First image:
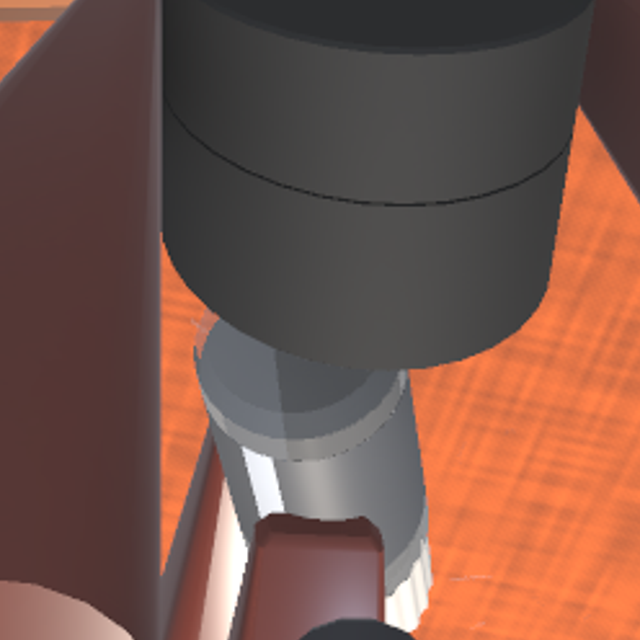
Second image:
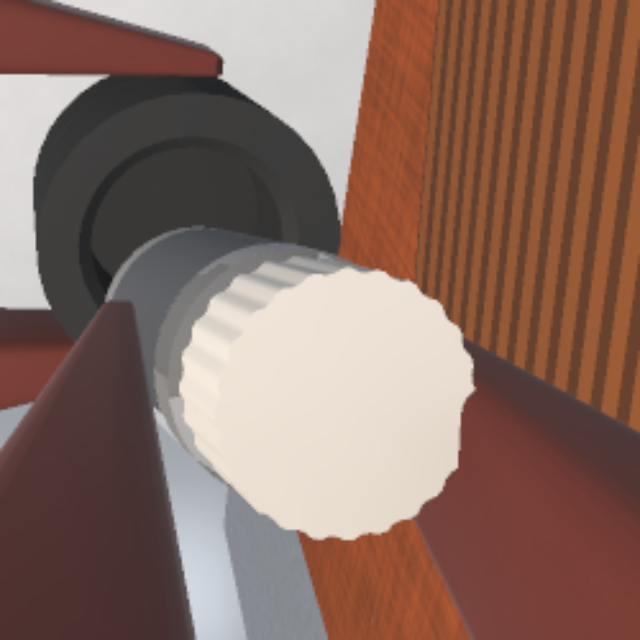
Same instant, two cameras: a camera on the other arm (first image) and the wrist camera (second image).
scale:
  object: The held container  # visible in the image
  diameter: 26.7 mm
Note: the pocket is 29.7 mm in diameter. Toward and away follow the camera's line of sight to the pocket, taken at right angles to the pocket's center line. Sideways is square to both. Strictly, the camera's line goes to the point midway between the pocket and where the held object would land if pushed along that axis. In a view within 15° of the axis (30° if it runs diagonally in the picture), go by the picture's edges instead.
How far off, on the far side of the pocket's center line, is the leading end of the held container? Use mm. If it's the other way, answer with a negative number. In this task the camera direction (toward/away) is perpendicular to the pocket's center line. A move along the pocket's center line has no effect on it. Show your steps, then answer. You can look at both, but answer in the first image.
The first image: leading end at (294, 330), pocket at (350, 220)
The second image: leading end at (192, 321), pocket at (189, 246)
Let g be the gap along the axis, d the offset away from the first image's camera, and s the offset to the right in the first image
s ≈ -5.9 mm
In the first image it looks 14.2 mm out along the axis: 0.78 g - 0.62 d - 0.02 s = 14.2
In the second image it looks -4.6 mm across the axis (right is positive): 0.94 d + 0.34 s = -4.6
Solving: g = 15.9 mm, d = -2.8 mm
Answer: -2.8
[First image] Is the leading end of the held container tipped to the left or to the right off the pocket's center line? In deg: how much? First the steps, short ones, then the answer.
Leading end at (294, 330)
30 mm back along its center line: (325, 476)
If it were straight, that would be at (284, 502)
The difference has a component of 39.1 px to the right
At about 7.41 px/mm, that's 39.1 / 7.41 = 5.3 mm
Its back end leans asin(5.3 / 30) = 10° that way, so its leading end points to the left
Answer: 10° left
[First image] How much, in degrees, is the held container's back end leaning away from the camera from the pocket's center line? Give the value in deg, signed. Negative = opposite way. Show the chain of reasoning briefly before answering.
Leading end at (294, 330)
30 mm back along its center line: (325, 476)
If it were straight, that would be at (284, 502)
The difference has a component of 28.1 px further from the camera
At about 6.42 px/mm, that's 28.1 / 6.42 = 4.4 mm
Its back end leans asin(4.4 / 30) = 8° that way, so its leading end points nearer to the camera
Answer: 8
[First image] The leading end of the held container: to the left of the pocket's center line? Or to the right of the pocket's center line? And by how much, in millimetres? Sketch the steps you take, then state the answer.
Leading end at (294, 330), pocket at (350, 220)
Gap along the axis ≈ 15.7 mm
Pushed straight in, it lands at (300, 229)
Its miss has a component of 49.5 px to the left
Scale that way ≈ 8.36 px/mm
Offset = 49.5 / 8.36 = 5.9 mm
Answer: 5.9 mm left
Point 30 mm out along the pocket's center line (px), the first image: (336, 405)
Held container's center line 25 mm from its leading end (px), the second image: (251, 353)
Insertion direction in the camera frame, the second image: [-0.05, -0.29, 0.96]
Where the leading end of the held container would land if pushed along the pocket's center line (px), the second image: (176, 285)
